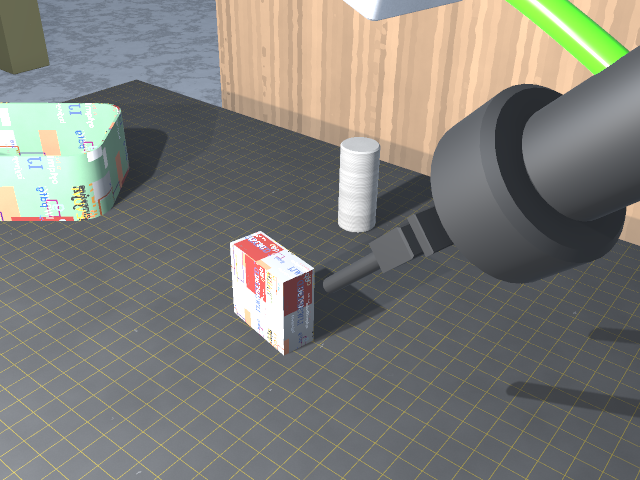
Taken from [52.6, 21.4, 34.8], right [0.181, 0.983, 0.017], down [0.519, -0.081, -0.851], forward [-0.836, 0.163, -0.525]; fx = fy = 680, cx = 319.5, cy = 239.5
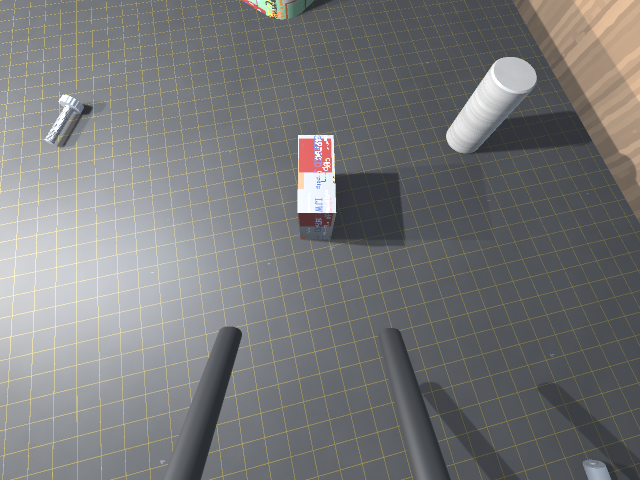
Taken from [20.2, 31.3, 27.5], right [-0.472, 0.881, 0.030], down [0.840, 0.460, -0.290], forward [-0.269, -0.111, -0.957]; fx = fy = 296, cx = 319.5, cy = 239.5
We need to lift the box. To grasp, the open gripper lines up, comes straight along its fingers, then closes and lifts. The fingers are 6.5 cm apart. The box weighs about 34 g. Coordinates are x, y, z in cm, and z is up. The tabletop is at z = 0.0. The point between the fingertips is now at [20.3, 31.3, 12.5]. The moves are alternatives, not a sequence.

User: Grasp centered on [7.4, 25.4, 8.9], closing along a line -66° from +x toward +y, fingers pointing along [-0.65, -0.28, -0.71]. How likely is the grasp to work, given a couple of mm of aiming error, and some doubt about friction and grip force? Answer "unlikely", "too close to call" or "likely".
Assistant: unlikely

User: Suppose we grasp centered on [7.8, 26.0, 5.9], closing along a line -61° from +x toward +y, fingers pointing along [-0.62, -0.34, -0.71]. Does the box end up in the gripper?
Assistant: Yes

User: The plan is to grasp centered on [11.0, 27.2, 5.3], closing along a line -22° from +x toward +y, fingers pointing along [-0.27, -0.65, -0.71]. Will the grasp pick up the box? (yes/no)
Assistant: yes

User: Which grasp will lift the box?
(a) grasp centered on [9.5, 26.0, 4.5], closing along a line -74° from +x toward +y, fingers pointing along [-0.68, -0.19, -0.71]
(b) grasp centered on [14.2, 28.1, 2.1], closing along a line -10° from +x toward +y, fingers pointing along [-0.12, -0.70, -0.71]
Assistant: (a)

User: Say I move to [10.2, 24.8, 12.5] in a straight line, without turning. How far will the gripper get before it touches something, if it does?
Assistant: All the way

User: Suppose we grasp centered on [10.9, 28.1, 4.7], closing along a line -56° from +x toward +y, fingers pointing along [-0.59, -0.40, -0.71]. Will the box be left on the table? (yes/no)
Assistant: no

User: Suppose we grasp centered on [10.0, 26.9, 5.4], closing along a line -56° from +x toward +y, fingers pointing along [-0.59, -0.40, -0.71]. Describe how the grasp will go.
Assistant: It's held firmly, and lifts cleanly.

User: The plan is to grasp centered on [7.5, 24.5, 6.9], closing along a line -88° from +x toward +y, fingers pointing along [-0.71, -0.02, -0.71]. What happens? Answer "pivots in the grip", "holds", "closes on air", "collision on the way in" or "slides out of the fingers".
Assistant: slides out of the fingers

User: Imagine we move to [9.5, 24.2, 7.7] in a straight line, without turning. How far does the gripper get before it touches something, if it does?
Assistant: All the way

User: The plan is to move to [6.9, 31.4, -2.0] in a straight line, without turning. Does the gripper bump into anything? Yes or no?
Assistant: Yes

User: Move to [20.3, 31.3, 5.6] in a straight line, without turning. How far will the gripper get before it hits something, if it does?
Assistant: All the way

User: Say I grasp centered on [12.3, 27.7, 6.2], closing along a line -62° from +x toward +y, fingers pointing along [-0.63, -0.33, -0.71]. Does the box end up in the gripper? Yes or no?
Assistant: Yes
